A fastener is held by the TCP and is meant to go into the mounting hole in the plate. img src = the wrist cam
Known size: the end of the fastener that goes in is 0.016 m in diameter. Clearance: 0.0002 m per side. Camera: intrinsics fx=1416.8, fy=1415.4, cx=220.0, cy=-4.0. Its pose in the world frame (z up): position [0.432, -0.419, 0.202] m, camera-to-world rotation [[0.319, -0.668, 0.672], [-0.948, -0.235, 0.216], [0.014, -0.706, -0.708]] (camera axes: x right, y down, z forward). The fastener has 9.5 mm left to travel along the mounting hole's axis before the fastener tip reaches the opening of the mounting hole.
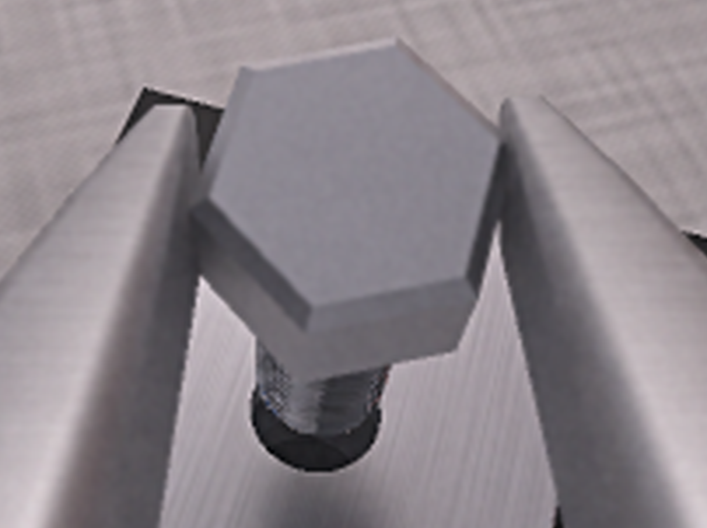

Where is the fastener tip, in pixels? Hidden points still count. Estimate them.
(321, 371)

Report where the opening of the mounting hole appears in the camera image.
(315, 410)

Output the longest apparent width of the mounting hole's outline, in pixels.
132

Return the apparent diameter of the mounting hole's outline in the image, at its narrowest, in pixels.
118

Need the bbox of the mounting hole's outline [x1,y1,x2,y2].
[250, 352, 380, 472]

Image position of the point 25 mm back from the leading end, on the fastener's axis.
(332, 302)

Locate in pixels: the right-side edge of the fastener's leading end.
(381, 380)

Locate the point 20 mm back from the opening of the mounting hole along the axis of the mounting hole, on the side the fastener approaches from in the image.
(326, 323)

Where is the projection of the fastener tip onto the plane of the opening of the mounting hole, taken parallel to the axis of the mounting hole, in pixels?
(316, 410)

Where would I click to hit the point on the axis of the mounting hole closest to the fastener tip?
(320, 371)

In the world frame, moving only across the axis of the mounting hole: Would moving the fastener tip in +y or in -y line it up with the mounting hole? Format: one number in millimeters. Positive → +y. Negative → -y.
0

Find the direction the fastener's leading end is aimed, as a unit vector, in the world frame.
[0.24, 0.05, -0.97]

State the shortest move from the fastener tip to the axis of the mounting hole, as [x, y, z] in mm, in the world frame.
[0.0, 0.1, 0.0]

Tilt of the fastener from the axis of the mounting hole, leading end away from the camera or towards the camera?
Away

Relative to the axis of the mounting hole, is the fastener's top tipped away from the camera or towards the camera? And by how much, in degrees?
14° towards

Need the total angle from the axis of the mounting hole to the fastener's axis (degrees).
14
